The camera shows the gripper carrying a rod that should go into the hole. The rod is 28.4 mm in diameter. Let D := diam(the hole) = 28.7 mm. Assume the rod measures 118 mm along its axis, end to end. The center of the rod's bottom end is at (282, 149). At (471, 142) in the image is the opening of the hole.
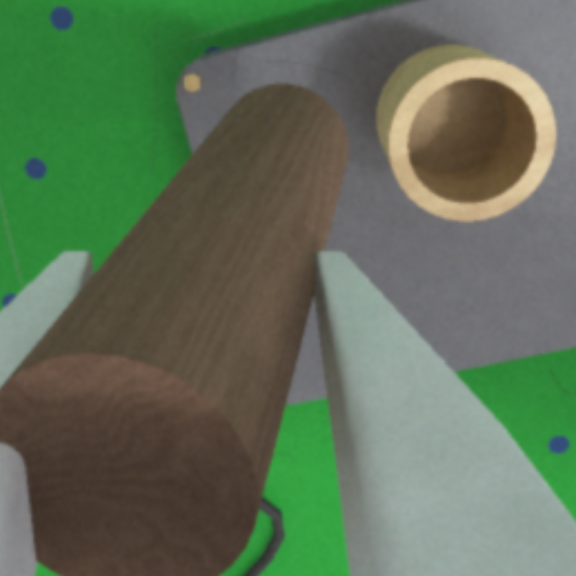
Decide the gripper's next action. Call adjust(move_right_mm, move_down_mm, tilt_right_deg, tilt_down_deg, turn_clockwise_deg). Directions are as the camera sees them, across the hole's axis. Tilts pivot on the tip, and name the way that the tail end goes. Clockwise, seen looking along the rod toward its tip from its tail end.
adjust(42.4, 0.2, 6, -5, 0)
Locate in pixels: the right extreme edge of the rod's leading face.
(348, 152)
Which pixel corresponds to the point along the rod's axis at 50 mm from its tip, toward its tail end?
(240, 232)
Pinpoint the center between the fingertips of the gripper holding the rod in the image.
(203, 269)
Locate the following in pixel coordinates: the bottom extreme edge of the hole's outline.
(466, 203)
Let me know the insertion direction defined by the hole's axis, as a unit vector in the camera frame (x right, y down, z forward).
[0.08, -0.32, 0.94]
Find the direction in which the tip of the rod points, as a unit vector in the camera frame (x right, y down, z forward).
[0.19, -0.40, 0.90]
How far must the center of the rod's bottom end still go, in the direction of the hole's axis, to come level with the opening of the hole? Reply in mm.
Can't tell exactly when looking along the axis: roughly 4 to 26 mm. A look from the side would help.
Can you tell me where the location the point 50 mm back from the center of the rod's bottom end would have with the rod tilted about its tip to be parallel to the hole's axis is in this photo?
(274, 208)
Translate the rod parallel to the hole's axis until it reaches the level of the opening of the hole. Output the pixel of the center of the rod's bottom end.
(283, 138)
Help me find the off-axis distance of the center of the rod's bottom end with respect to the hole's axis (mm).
42.4 mm
